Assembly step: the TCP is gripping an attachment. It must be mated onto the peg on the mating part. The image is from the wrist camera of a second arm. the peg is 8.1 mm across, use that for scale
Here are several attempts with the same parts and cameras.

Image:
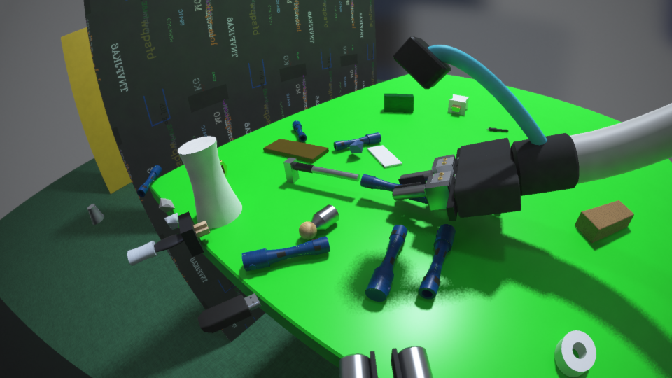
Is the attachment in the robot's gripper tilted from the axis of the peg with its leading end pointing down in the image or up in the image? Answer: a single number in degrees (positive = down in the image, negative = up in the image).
-2
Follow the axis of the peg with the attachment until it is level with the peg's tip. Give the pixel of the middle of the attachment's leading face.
[358, 179]
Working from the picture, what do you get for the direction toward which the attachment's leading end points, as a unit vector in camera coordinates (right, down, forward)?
[-0.90, -0.23, 0.38]

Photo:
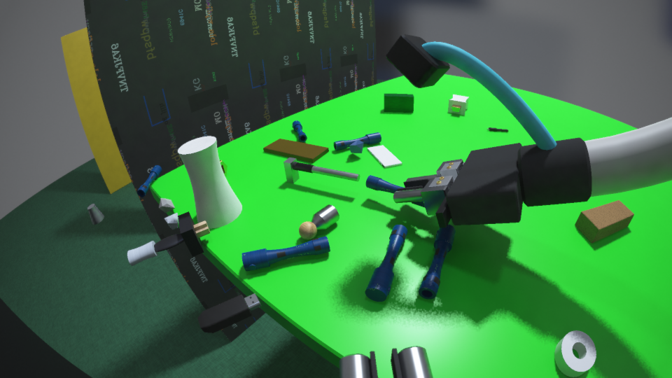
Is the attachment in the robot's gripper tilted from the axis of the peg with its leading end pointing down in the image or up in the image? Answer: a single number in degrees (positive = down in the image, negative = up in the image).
-5
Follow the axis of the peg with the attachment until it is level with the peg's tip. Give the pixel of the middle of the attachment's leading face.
[358, 179]
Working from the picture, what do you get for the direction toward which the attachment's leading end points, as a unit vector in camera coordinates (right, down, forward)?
[-0.80, -0.28, 0.53]

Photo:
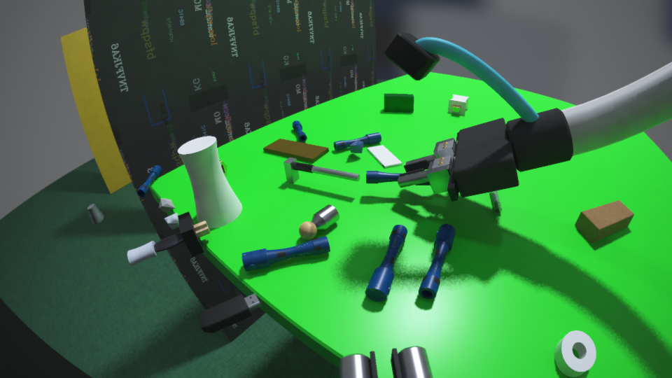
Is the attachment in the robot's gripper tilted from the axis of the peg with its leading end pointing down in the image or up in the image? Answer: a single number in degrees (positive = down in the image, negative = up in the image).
10
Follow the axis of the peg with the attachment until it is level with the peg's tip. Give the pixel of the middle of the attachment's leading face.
[360, 175]
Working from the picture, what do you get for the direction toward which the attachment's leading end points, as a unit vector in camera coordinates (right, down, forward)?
[-0.99, -0.01, 0.14]

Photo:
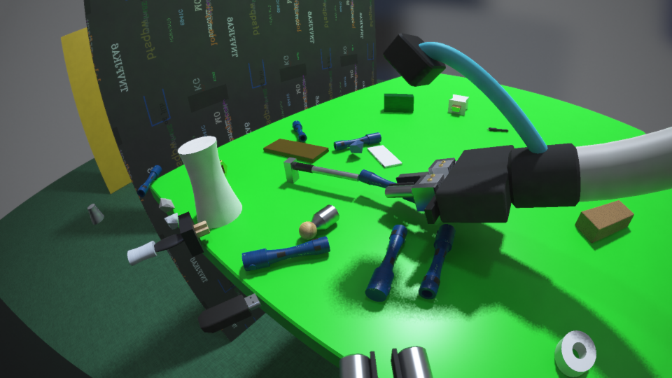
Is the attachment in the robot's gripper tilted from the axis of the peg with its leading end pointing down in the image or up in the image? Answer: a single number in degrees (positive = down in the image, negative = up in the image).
-8
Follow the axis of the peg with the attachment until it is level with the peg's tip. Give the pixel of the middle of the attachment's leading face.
[360, 175]
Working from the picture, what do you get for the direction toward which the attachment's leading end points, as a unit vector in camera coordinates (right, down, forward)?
[-0.79, -0.33, 0.51]

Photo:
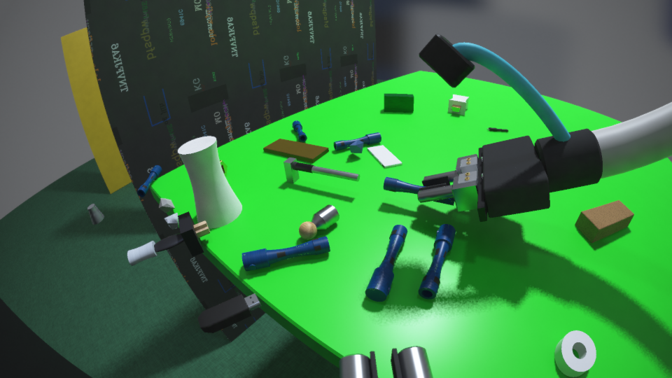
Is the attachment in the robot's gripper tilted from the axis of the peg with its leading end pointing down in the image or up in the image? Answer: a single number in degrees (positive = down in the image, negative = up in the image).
0
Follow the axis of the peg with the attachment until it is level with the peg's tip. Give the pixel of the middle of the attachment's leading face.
[358, 178]
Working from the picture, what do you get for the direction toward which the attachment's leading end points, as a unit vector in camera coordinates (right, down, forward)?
[-0.89, -0.20, 0.40]

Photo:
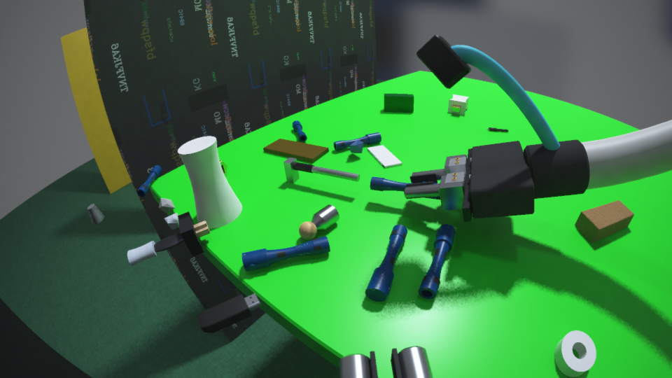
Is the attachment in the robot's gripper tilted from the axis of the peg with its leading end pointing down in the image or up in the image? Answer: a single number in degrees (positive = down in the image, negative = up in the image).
4
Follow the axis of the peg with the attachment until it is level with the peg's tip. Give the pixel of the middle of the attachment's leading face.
[357, 180]
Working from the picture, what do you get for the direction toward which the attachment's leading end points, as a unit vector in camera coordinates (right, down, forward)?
[-0.93, -0.12, 0.33]

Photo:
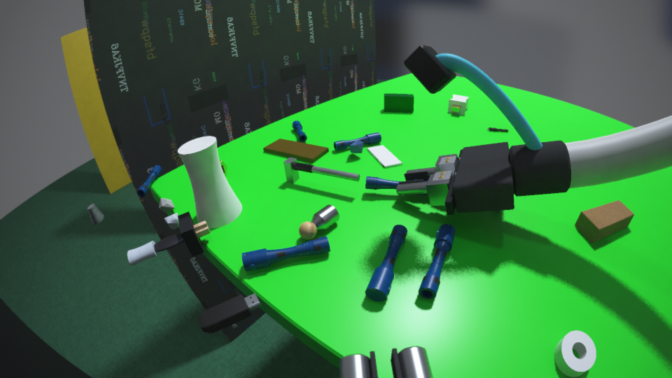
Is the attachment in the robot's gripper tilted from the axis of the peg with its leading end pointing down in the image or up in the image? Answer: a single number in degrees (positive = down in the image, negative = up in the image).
6
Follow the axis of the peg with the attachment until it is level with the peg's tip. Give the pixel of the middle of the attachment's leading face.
[360, 181]
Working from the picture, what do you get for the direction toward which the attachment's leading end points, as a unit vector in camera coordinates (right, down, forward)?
[-0.98, -0.09, 0.16]

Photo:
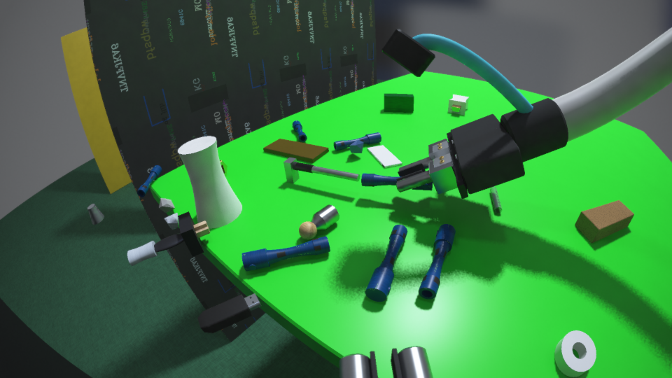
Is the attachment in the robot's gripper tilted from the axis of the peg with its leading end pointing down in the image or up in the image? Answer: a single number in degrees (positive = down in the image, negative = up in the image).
9
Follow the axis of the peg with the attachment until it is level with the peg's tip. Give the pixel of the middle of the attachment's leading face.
[358, 178]
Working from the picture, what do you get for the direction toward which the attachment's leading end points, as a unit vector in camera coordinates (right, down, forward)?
[-0.95, -0.05, 0.30]
